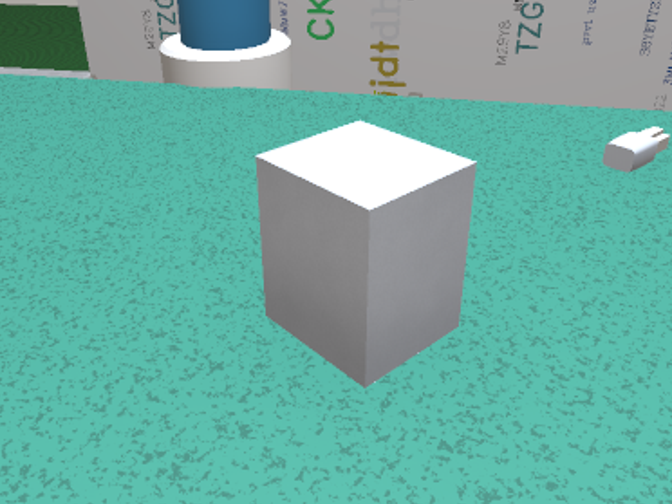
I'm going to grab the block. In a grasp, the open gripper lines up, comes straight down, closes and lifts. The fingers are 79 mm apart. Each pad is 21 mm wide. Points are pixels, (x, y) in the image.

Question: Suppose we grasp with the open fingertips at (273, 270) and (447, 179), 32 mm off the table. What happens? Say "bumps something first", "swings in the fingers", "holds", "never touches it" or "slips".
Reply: holds
